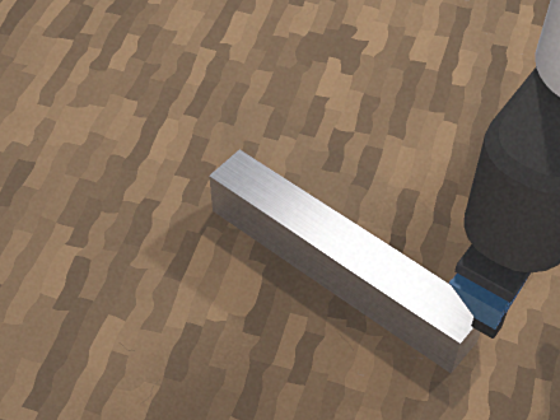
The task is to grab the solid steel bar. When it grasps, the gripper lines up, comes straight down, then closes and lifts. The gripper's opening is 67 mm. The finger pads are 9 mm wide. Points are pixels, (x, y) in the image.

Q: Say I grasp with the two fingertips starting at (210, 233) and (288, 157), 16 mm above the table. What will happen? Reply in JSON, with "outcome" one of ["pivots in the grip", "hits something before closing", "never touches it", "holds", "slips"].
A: {"outcome": "pivots in the grip"}
